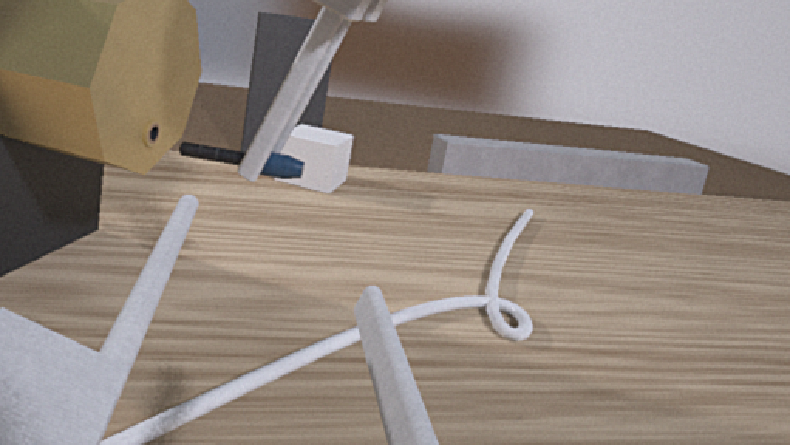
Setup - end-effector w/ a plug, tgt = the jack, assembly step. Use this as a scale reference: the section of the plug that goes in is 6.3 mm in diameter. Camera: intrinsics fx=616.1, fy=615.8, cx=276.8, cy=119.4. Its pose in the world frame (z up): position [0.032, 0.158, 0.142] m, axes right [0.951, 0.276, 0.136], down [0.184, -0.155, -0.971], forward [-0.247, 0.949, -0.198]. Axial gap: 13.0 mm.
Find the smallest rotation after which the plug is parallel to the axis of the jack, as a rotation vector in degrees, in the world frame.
[0, 1, -10]
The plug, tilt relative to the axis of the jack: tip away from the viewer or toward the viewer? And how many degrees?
Toward, 9 degrees
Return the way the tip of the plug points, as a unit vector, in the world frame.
[-1.00, -0.08, -0.01]
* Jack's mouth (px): (153, 133)
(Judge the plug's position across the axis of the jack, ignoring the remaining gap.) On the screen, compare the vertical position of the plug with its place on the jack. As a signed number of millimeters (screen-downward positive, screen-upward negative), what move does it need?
-4 mm
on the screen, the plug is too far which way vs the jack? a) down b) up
a
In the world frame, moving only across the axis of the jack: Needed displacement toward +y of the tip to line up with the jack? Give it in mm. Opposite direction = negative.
-2
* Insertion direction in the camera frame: [-0.92, -0.20, 0.33]
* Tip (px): (181, 148)
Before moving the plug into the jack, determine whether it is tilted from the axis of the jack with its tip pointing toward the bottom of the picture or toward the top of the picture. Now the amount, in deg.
Down, 3 degrees
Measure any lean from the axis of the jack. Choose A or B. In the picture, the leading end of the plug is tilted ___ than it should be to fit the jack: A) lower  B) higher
A
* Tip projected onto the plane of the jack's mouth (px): (155, 141)
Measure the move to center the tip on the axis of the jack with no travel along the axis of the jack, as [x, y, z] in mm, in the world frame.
[-0.2, -1.9, 4.4]
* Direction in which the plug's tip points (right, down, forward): [-0.97, -0.16, 0.17]
